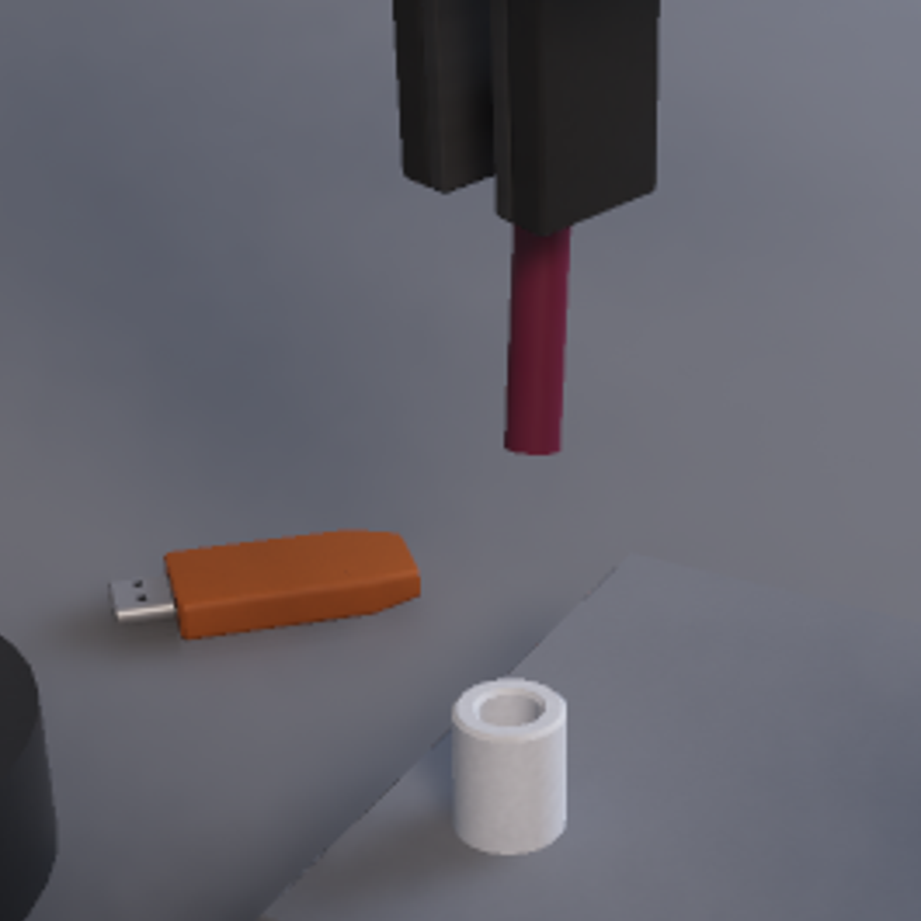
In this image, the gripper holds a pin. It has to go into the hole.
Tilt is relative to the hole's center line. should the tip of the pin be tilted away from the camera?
yes
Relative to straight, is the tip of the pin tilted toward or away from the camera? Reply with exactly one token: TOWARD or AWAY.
TOWARD
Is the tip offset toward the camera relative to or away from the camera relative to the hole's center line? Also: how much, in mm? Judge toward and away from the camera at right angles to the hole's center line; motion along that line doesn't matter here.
Toward, 2.0 mm
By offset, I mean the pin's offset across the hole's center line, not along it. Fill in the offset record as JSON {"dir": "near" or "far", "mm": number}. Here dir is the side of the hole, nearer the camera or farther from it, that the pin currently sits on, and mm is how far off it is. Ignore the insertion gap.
{"dir": "near", "mm": 2.0}
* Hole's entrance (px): (509, 706)
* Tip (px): (532, 448)
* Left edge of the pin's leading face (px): (504, 447)
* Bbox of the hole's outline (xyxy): [477, 690, 541, 723]
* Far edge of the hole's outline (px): (509, 690)
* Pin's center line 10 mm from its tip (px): (538, 311)
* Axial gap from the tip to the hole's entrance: 23.4 mm
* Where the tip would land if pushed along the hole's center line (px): (531, 720)
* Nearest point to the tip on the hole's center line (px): (508, 437)
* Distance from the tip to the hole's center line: 2.7 mm
